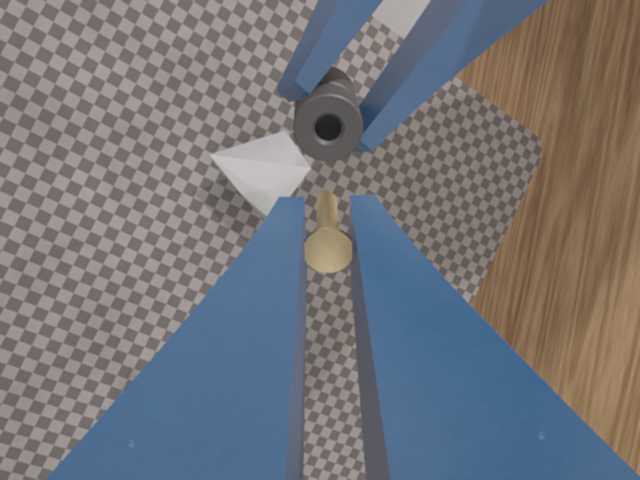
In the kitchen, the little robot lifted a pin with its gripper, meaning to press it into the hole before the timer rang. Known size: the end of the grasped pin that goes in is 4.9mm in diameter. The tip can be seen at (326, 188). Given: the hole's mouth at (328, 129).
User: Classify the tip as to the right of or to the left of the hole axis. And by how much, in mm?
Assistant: 1.7 mm left

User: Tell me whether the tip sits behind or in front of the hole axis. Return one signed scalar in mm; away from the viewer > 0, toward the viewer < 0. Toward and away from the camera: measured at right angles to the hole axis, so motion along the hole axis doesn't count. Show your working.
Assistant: Tip at (326, 188), hole at (328, 129)
Gap along the axis ≈ 17.9 mm
Pushed straight in, it lands at (324, 162)
Its miss has a component of 32.6 px away from the viewer
Scale that way ≈ 3.39 px/mm
Offset = 32.6 / 3.39 = 9.6 mm
Answer: 9.6
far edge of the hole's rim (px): (329, 142)
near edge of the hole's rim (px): (327, 116)
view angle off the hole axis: 19°
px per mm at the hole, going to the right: 3.6
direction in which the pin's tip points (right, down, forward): [0.00, -0.50, 0.86]
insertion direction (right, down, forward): [-0.02, -0.49, 0.87]
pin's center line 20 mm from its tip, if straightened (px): (328, 224)
